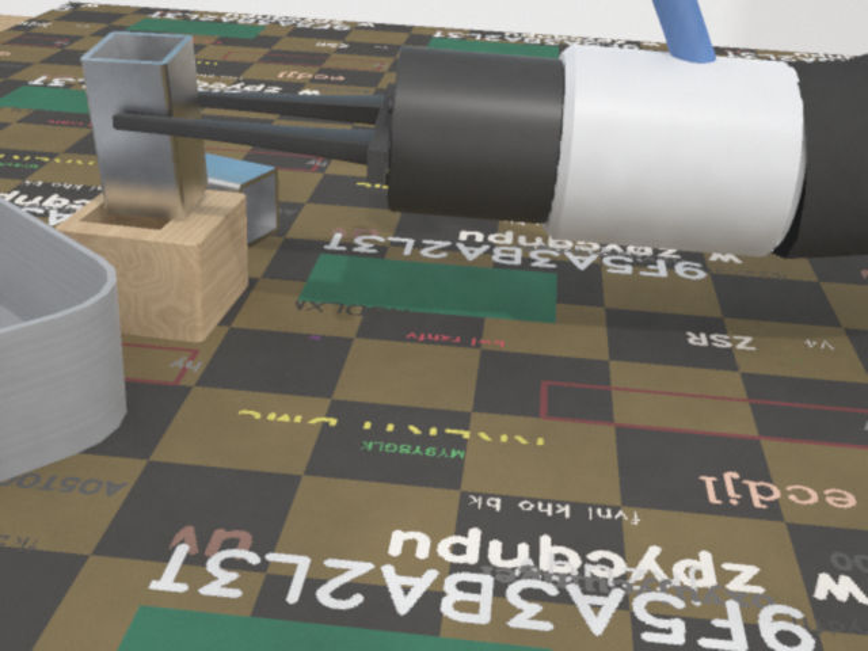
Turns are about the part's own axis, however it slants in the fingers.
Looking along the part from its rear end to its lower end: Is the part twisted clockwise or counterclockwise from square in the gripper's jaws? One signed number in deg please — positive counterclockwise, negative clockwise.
-6.0
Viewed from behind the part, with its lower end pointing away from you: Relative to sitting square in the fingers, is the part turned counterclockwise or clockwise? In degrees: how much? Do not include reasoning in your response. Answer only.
6.0° clockwise
